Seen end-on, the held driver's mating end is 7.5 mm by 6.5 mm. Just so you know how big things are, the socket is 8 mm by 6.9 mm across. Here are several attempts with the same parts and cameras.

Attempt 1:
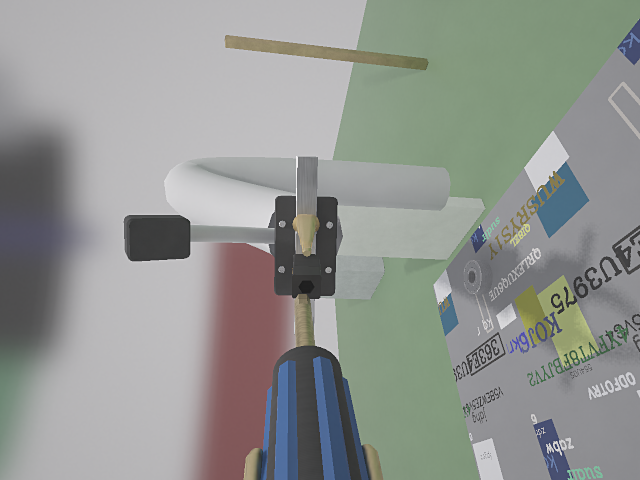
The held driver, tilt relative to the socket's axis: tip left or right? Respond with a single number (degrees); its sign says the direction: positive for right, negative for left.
-2

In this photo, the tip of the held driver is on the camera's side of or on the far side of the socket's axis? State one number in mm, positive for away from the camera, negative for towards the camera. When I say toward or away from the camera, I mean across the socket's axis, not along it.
3.3

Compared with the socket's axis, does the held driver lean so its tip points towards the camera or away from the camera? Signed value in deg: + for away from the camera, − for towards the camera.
1

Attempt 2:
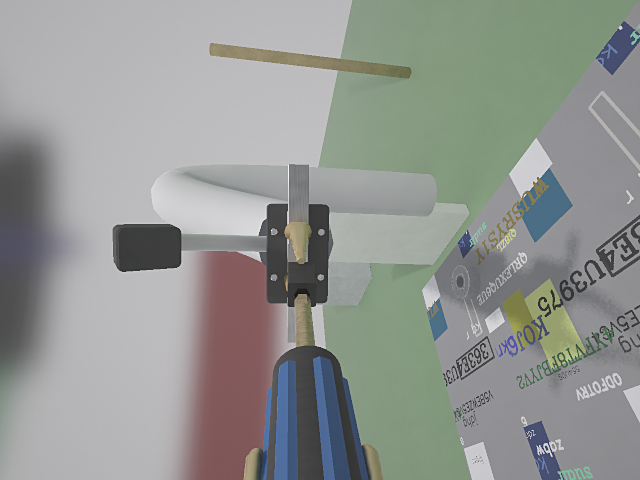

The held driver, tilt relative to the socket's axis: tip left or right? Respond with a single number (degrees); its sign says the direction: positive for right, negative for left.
0

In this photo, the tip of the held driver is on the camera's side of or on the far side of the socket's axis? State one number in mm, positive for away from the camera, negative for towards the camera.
0.0

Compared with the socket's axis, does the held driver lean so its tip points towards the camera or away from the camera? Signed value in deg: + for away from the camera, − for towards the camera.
0

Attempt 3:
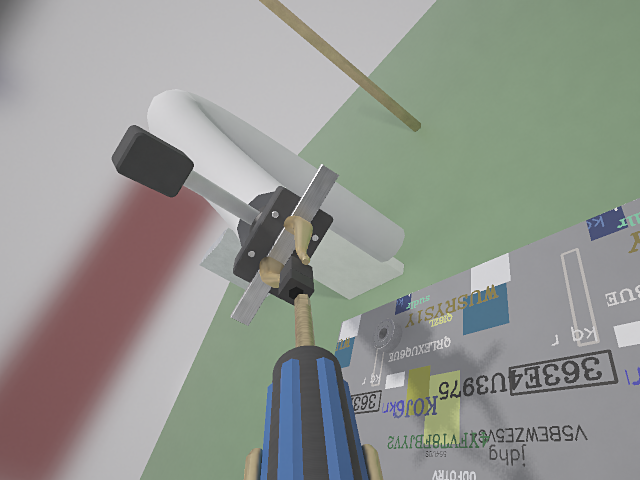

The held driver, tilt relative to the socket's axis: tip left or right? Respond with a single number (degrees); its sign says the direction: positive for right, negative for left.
-1

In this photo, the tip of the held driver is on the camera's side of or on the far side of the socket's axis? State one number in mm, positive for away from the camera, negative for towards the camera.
-1.6

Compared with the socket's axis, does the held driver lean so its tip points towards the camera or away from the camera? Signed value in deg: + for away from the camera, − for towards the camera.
2

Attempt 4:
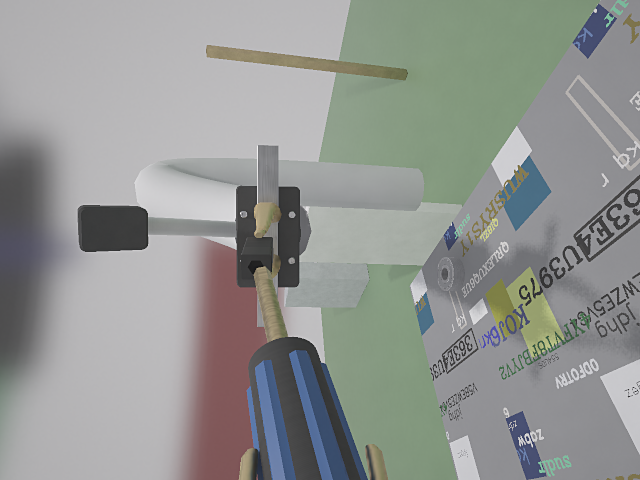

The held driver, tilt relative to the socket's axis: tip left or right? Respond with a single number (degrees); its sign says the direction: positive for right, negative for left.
-13

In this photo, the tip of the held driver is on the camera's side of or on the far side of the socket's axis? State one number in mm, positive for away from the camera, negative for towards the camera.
-2.5

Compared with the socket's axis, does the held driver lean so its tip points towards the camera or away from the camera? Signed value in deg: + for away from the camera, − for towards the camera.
-9
